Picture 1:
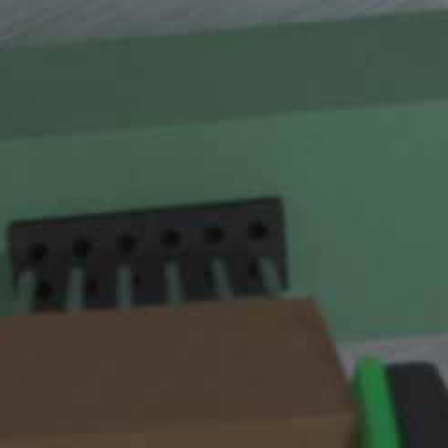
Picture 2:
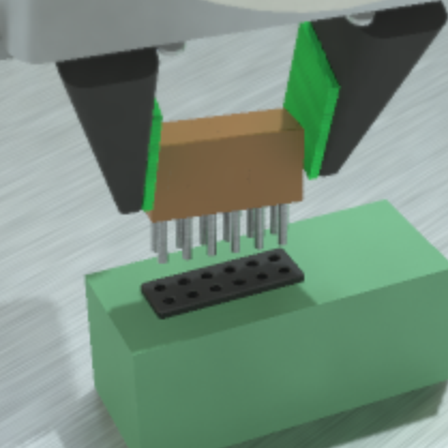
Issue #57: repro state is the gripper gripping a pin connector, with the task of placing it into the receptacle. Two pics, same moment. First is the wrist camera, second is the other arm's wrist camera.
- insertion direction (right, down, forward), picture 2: [0.02, 0.89, 0.46]
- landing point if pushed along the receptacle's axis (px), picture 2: (220, 275)
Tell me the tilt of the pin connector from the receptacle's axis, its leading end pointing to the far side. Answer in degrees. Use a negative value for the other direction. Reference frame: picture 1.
4
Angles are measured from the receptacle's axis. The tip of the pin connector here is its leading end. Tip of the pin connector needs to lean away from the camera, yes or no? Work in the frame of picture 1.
No
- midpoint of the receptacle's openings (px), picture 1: (149, 262)
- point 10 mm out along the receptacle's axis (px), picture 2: (221, 236)
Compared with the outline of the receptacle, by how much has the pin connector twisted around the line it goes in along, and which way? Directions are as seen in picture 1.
Clockwise, 5°.
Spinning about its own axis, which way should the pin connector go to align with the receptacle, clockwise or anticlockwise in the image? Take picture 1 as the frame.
It should go anticlockwise.
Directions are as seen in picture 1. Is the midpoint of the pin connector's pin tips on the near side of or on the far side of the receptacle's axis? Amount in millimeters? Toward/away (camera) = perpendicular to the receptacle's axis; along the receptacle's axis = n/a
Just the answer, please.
near side, 1.0 mm
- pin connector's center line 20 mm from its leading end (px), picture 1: (159, 432)
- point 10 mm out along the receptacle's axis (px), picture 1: (148, 321)
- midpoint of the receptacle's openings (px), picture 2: (222, 278)
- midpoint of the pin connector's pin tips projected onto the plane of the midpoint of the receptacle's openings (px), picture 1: (148, 255)
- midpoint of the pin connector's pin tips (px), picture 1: (148, 294)
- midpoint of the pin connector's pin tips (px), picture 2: (219, 246)
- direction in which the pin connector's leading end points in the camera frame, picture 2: [-0.01, 0.92, 0.38]
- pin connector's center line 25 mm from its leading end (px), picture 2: (219, 134)
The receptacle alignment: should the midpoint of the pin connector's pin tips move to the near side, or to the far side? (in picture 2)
near side
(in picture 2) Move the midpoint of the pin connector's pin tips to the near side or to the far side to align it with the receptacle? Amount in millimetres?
near side, 0.9 mm
